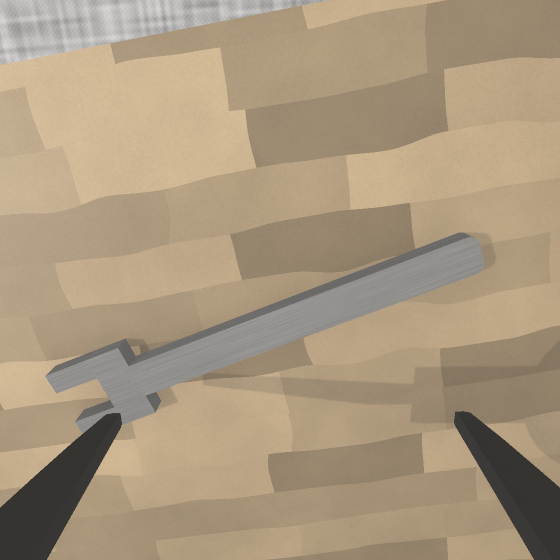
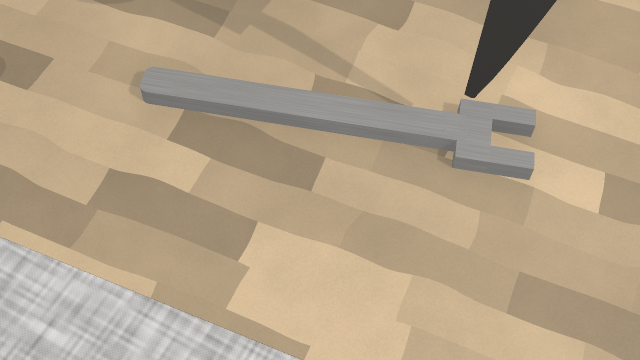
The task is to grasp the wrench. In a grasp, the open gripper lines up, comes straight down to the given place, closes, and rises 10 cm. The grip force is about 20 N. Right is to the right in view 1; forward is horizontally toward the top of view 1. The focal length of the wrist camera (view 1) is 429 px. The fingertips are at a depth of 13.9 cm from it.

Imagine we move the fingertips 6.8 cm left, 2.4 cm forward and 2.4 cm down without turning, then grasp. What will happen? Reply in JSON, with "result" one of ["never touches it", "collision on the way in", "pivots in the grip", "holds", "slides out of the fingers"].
{"result": "collision on the way in"}

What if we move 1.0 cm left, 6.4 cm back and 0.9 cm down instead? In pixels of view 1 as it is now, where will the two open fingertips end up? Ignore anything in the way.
(122, 544) and (399, 544)

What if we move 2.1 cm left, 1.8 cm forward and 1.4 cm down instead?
(70, 348) and (385, 346)
